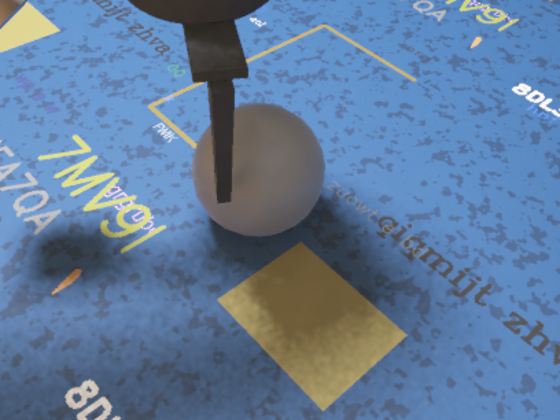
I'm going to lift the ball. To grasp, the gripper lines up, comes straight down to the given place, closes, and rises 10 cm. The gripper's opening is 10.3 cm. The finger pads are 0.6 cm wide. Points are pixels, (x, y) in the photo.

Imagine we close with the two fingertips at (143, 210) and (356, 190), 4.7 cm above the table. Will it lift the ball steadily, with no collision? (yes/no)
no
